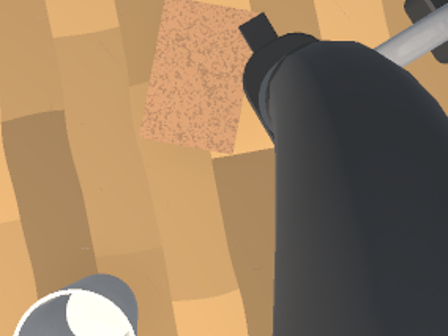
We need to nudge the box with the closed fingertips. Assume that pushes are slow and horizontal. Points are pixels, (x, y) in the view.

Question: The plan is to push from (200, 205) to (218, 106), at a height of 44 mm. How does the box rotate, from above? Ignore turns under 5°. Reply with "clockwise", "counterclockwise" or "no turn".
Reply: counterclockwise
